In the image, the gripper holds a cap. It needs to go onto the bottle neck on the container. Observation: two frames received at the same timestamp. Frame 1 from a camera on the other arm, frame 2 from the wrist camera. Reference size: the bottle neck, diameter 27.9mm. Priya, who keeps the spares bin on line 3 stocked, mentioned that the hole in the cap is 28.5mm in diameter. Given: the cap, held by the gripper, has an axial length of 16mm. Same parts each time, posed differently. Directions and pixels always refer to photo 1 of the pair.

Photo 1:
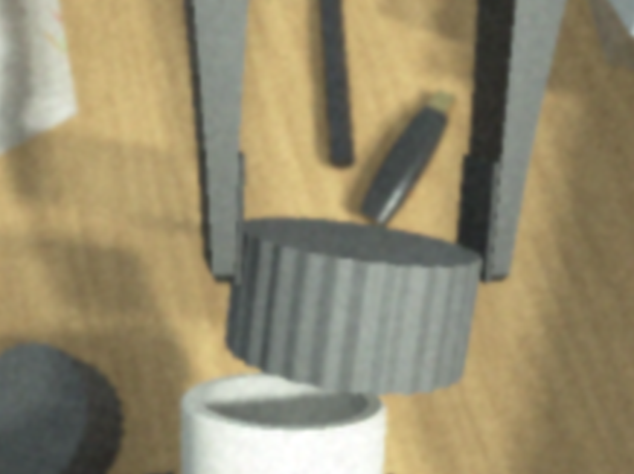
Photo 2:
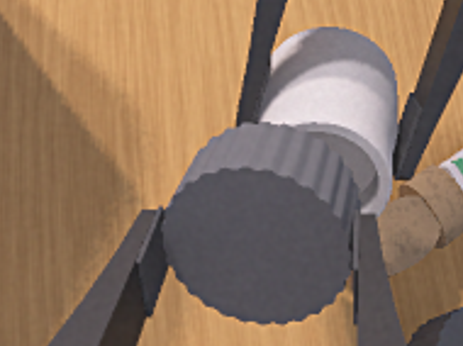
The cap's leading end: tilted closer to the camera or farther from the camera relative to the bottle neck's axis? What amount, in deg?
farther, 1.5 degrees
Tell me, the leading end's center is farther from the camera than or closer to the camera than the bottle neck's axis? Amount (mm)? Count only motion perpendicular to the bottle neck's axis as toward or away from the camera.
farther, 2.0 mm
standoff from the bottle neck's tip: 6.1 mm

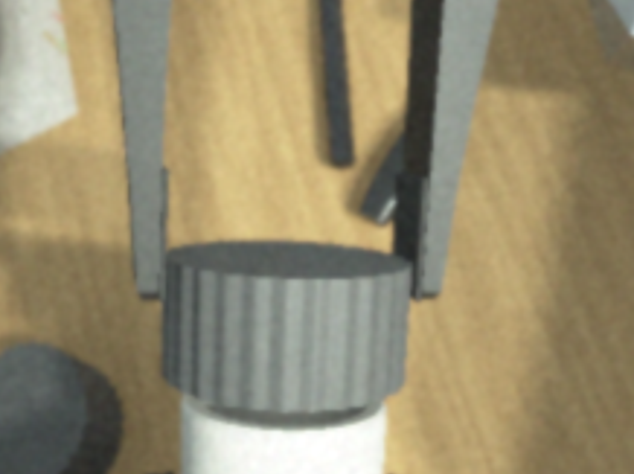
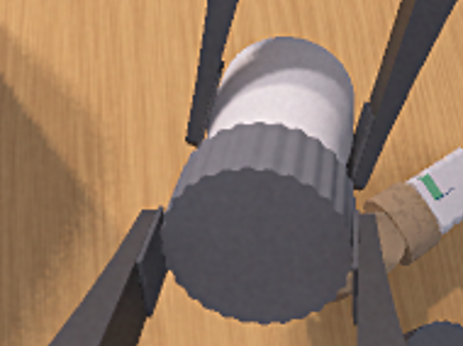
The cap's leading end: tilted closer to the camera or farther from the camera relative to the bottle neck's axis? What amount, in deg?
0.0 degrees
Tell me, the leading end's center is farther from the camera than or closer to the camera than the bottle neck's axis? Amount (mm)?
farther, 0.1 mm
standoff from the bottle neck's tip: 3.4 mm

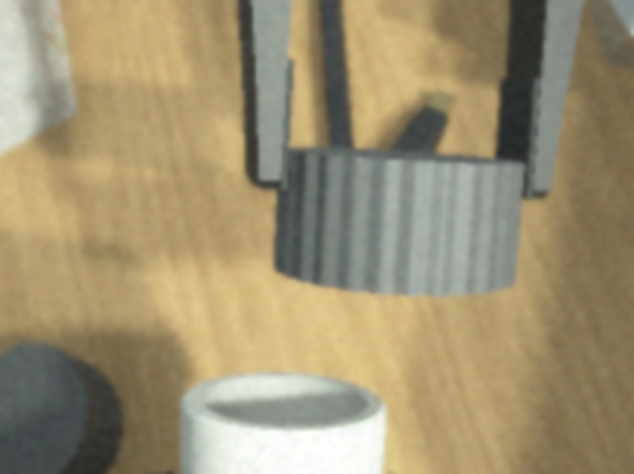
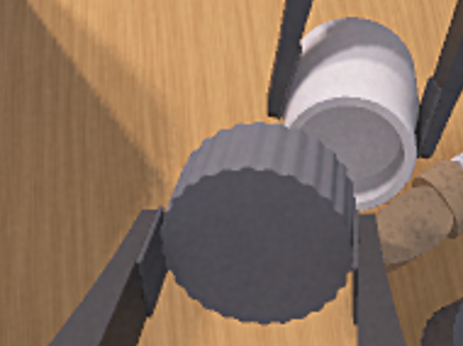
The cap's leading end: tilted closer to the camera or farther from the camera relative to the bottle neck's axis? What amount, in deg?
0.0 degrees
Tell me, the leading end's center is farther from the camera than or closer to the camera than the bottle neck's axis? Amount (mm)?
farther, 3.6 mm
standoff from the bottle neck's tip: 17.5 mm

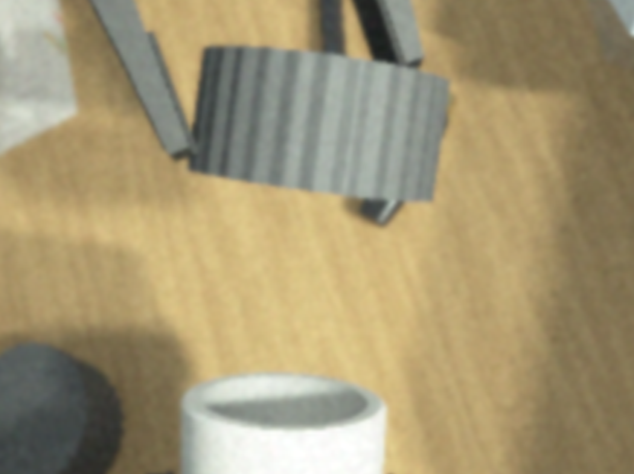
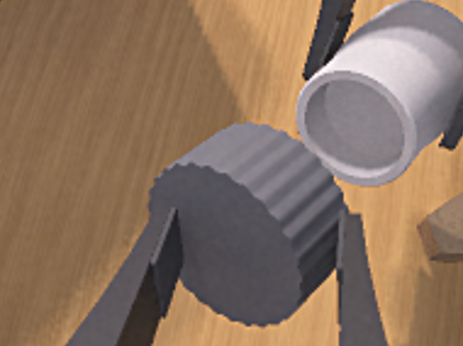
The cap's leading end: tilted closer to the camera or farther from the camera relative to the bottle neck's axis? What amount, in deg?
closer, 1.5 degrees
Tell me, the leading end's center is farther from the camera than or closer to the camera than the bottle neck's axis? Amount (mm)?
farther, 2.2 mm
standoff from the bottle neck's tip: 29.0 mm

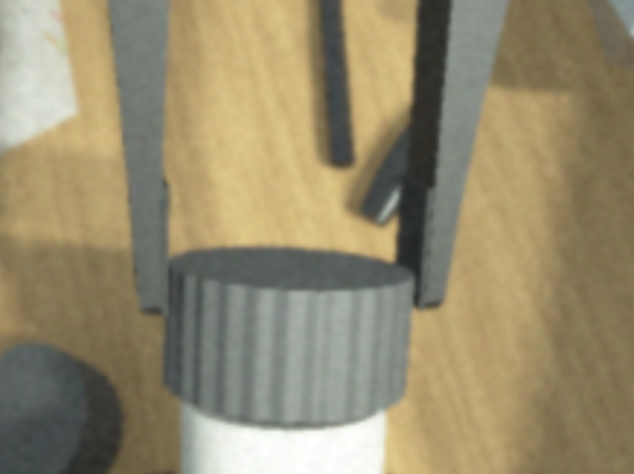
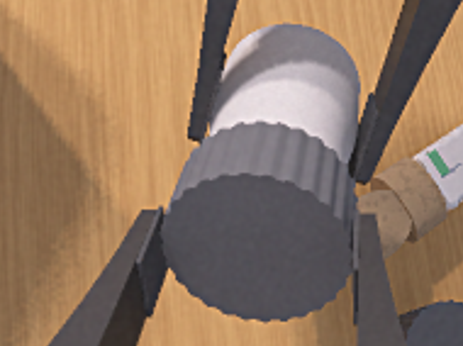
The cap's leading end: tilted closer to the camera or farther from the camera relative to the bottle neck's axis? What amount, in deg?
farther, 0.8 degrees
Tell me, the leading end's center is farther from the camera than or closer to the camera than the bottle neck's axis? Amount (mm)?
0.0 mm
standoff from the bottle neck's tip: 2.3 mm
